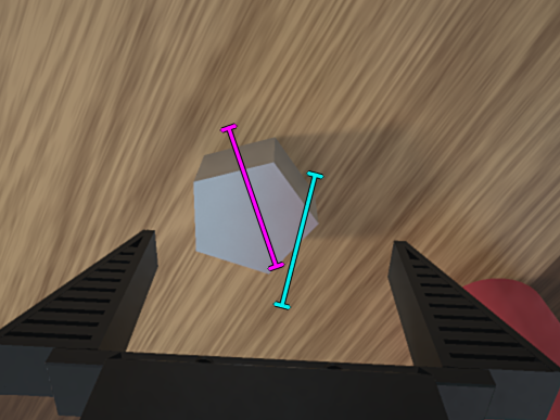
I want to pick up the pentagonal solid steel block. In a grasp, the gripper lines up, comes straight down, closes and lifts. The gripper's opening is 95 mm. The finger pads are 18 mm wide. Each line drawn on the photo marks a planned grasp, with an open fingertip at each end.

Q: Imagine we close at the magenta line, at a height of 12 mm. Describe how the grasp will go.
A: It's held firmly, and lifts cleanly.
